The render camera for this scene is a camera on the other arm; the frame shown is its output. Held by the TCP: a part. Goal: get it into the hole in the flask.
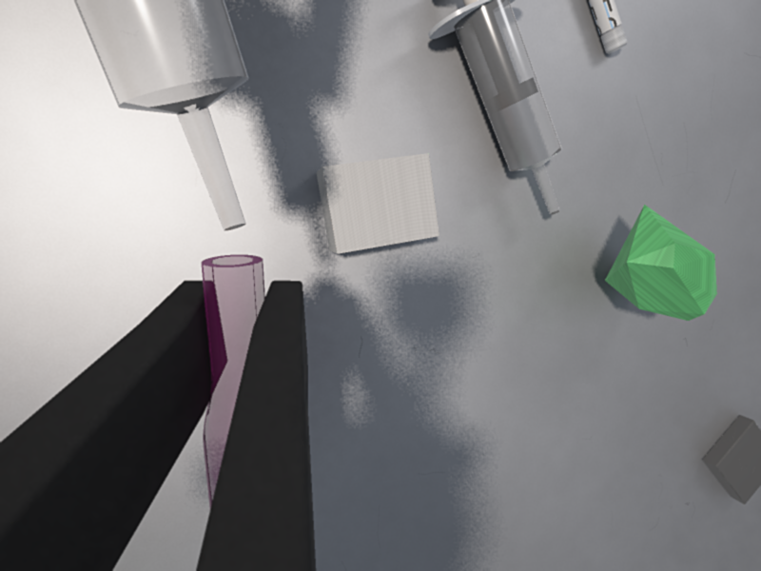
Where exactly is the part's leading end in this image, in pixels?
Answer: (234,227)
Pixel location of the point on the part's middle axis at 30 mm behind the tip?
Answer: (174,61)
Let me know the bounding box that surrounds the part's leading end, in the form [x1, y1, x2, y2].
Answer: [223, 223, 246, 230]
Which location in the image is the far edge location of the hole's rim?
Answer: (232,256)
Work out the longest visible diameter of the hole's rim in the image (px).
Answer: 42 px
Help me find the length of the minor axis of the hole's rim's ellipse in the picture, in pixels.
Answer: 8 px
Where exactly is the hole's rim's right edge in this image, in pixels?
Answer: (253,259)
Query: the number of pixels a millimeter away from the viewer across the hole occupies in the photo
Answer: 1.1
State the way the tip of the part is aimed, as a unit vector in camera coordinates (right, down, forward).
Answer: [0.23, 0.91, 0.35]
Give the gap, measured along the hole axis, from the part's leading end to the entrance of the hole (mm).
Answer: 6.3 mm
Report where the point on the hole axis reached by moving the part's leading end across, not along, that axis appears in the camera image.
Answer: (230,228)
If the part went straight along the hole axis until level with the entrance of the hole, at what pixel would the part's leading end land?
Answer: (237,258)
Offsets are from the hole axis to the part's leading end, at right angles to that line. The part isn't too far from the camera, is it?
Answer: Yes, it is.
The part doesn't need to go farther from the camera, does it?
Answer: No, it doesn't.
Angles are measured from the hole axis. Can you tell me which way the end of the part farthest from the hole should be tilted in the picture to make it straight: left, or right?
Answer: Right
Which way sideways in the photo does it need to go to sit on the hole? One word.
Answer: left
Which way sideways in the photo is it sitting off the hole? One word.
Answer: right
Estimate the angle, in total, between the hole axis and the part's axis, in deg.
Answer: 15°
